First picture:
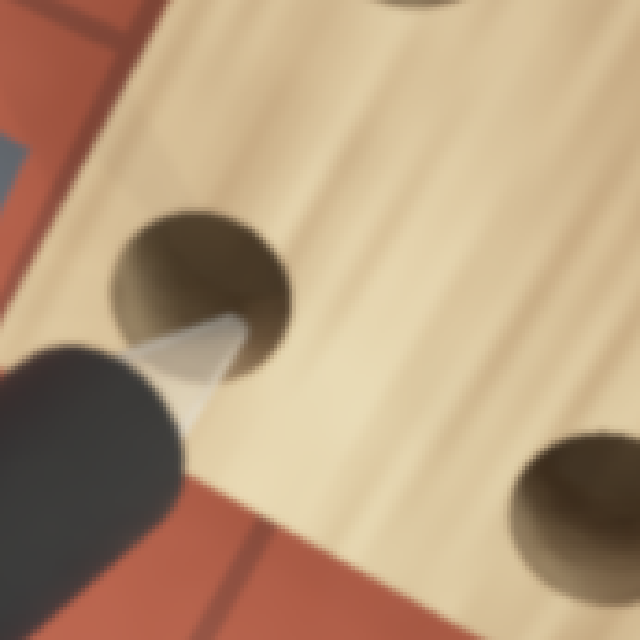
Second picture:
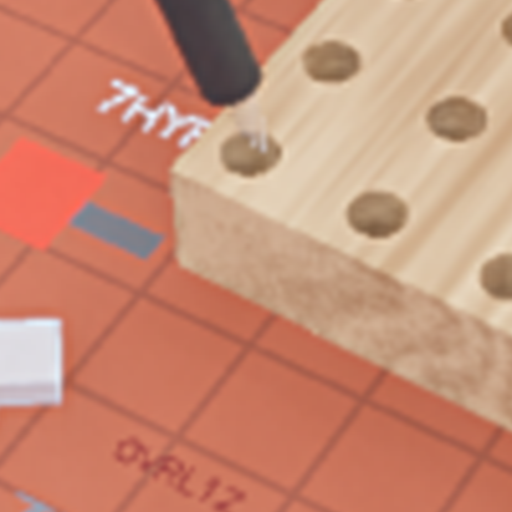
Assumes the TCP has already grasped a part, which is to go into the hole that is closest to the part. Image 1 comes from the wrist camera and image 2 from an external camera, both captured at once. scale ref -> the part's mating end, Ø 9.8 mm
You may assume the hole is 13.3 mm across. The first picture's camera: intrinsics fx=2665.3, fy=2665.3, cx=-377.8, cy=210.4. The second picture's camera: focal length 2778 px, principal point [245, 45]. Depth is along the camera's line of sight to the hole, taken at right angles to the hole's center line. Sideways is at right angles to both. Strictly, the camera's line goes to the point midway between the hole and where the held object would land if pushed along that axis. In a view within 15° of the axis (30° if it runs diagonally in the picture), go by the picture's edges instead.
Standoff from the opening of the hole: 3 mm
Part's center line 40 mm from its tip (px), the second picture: [204, 26]

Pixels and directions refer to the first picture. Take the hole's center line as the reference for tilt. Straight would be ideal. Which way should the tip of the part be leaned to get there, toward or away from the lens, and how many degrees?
Away from the lens, 9.5°

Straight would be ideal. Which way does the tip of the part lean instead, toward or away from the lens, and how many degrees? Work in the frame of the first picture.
Toward the lens, 9.5°
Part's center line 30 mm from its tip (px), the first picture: [31, 488]
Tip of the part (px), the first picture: [234, 328]
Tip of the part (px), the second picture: [263, 149]
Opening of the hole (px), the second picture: [250, 153]
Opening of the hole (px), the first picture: [199, 298]
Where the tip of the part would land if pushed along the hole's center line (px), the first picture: [241, 315]
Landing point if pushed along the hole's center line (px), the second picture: [263, 158]
